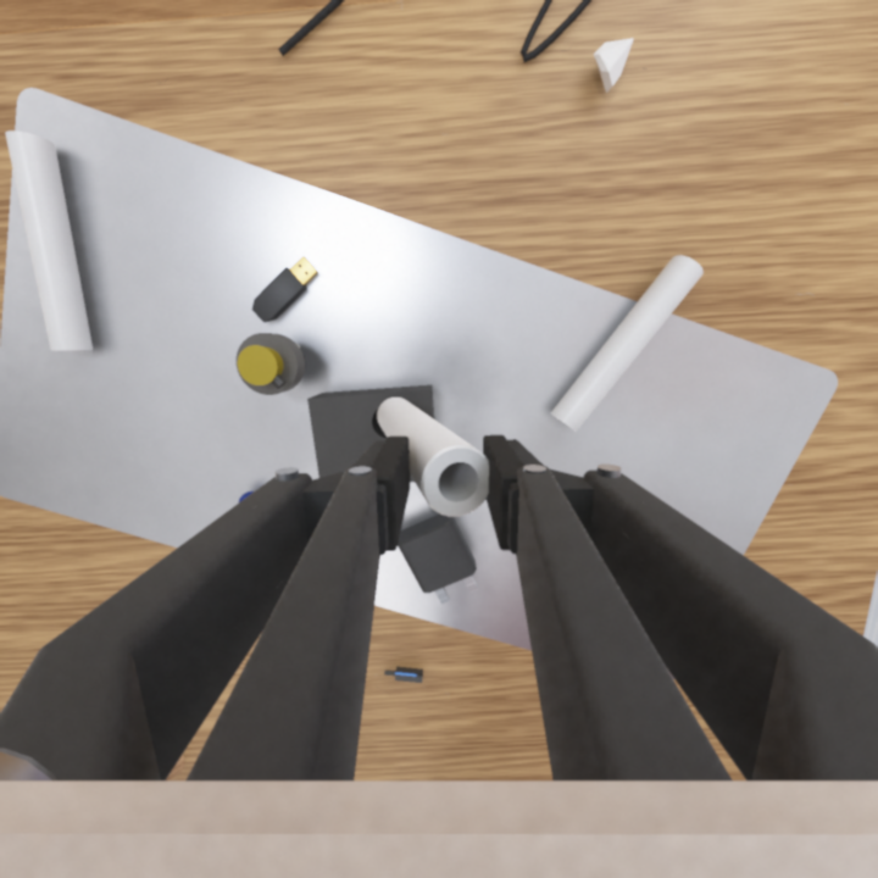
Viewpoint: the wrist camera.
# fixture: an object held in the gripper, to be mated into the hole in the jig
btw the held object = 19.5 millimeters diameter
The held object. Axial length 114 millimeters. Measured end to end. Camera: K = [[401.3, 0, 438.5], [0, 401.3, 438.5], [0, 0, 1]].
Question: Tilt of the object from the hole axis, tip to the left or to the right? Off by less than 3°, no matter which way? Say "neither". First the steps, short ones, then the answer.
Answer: Tip at (395, 415)
50 mm back along its center line: (413, 434)
If it were straight, that would be at (381, 437)
The difference has a component of 31.1 px to the right
At about 2.44 px/mm, that's 31.1 / 2.44 = 12.7 mm
Its tail end leans asin(12.7 / 50) = 15° that way, so its tip points to the left
Final answer: Left

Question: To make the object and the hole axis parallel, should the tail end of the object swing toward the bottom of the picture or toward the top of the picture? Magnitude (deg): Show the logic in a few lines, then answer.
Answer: Tip at (395, 415)
50 mm back along its center line: (413, 434)
If it were straight, that would be at (381, 437)
The difference has a component of 2.2 px toward the top of the picture
At about 2.38 px/mm, that's 2.2 / 2.38 = 0.9 mm
Its tail end leans asin(0.9 / 50) = 1° that way, so its tip points toward the bottom of the picture
Final answer: Down, 1°

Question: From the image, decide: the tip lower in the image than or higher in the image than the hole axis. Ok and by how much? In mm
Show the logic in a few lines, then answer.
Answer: Tip at (395, 415), hole at (388, 422)
Gap along the axis ≈ 22.9 mm
Pushed straight in, it lands at (400, 408)
Its miss has a component of 13.5 px toward the top of the picture
Scale that way ≈ 1.68 px/mm
Offset = 13.5 / 1.68 = 8.0 mm
Final answer: Higher, 8.0 mm

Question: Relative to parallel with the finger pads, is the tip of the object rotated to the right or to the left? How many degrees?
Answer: Left, 15°

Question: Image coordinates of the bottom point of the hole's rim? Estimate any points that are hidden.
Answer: (389, 438)

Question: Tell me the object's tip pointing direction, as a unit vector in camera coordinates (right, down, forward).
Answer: [-0.25, -0.21, 0.95]

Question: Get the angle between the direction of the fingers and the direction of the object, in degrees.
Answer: 15°

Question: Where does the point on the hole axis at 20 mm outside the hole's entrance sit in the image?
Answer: (383, 429)

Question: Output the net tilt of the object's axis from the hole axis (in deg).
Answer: 15°
